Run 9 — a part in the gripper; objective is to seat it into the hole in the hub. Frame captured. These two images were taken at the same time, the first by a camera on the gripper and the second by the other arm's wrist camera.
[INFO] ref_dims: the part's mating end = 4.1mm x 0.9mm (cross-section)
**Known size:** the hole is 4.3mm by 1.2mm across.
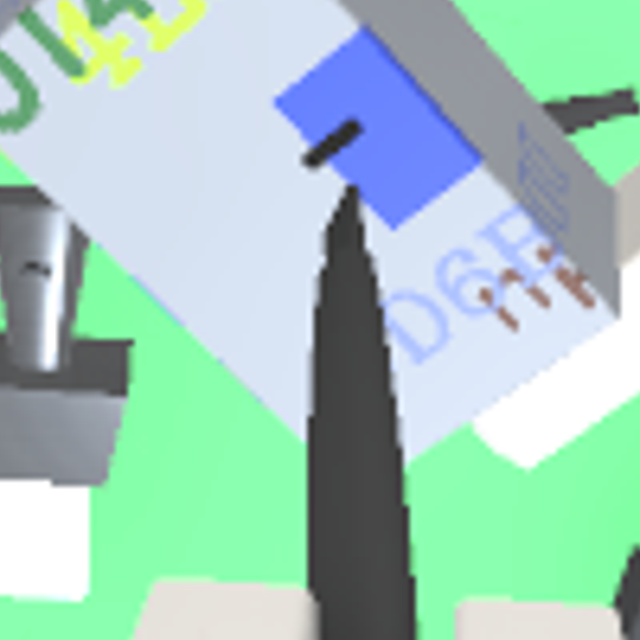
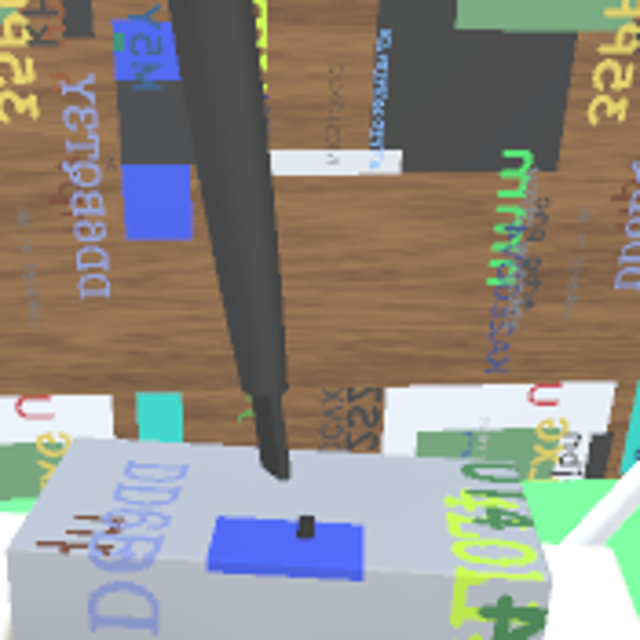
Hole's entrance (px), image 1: (332, 144)
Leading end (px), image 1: (342, 211)
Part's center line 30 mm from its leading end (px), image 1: (359, 591)
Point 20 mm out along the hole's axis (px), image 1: (298, 328)
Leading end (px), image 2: (276, 472)
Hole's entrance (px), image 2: (306, 527)
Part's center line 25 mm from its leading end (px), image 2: (221, 81)
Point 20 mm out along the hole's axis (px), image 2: (320, 233)
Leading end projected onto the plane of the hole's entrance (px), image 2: (274, 520)
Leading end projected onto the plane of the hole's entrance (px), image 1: (347, 180)
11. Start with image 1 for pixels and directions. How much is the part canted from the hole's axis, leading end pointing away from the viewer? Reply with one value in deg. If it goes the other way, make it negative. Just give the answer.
-6
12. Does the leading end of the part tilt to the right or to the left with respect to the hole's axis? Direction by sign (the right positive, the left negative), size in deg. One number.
-7
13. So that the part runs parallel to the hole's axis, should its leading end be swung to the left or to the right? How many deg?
Right, 7 degrees
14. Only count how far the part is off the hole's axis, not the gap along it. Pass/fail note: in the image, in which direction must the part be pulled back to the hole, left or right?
Left
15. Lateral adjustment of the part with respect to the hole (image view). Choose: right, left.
Left
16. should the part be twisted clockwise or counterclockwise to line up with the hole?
clockwise
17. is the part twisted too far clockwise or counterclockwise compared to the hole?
counterclockwise
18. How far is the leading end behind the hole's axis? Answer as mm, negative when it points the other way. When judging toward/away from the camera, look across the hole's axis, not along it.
+2
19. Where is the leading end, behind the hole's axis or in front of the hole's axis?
Behind
